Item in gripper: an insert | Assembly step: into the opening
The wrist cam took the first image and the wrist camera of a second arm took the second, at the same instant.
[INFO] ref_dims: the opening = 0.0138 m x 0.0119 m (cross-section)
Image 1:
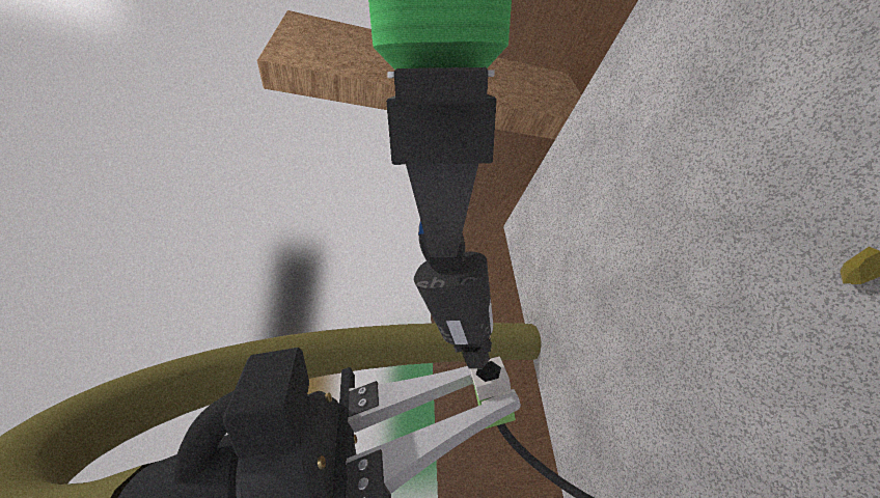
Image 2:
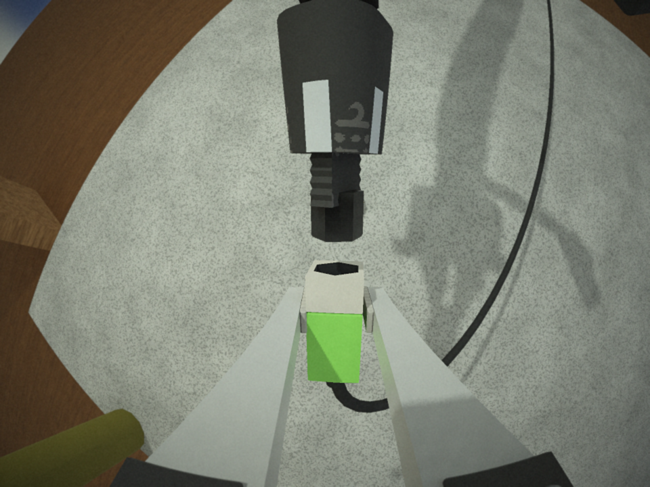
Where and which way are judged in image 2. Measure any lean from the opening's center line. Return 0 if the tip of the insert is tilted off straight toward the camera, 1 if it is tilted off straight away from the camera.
1
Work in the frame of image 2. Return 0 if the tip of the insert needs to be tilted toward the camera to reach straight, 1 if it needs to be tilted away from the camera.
0
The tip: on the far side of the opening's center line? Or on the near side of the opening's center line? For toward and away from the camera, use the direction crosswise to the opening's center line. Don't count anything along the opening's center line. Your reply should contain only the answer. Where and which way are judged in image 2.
Near side
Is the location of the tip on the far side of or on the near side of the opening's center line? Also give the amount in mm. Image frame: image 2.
Near side, 5 mm
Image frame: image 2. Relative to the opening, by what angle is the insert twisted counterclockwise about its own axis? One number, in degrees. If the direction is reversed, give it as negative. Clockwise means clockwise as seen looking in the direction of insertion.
-22
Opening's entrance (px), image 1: (488, 371)
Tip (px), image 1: (477, 360)
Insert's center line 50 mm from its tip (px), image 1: (452, 277)
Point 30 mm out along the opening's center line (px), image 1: (480, 325)
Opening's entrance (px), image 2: (336, 268)
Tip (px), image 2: (337, 236)
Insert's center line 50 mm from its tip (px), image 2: (337, 41)
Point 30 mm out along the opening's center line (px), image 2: (337, 157)
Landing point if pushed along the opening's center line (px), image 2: (336, 273)
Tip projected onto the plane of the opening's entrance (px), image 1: (479, 373)
